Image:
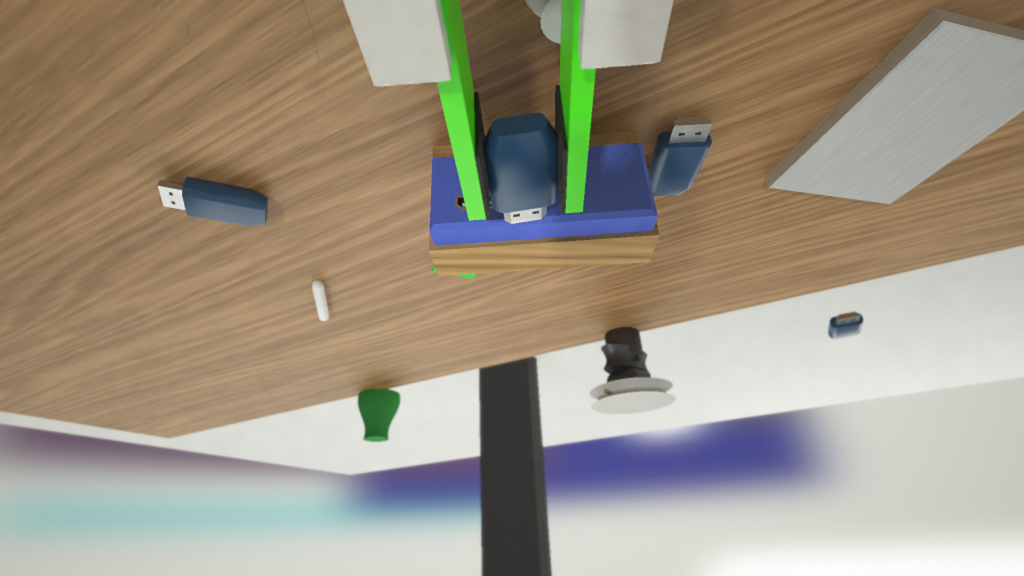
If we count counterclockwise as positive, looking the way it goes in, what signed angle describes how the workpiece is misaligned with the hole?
5.8°
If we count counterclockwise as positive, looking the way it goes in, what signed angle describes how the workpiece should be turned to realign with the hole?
-5.8°
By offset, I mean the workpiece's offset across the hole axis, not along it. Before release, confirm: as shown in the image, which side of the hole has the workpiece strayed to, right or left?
Right
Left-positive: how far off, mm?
-14.9 mm
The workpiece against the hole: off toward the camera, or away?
toward the camera
